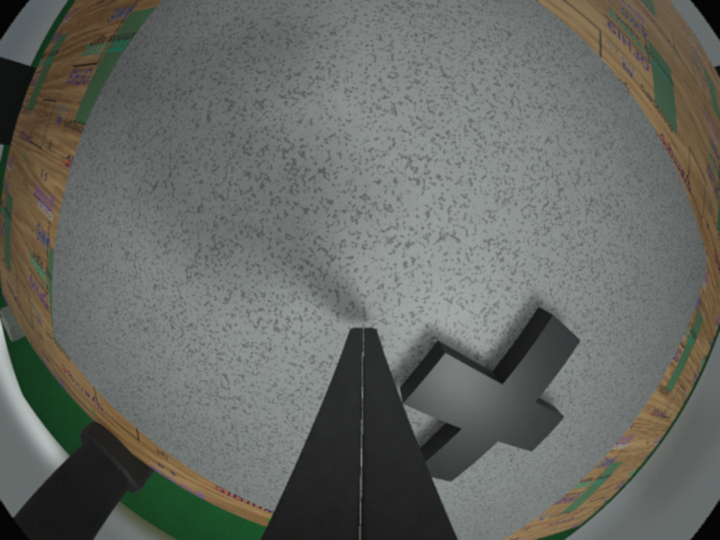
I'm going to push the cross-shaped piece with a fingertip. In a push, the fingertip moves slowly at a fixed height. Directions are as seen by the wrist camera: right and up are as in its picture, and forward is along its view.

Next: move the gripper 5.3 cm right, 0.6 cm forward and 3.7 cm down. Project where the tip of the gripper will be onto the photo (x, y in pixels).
(471, 396)

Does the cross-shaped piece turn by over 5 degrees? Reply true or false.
false

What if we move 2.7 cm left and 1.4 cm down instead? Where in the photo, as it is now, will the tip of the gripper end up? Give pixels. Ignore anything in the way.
(300, 362)

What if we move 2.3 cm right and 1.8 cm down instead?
(416, 370)
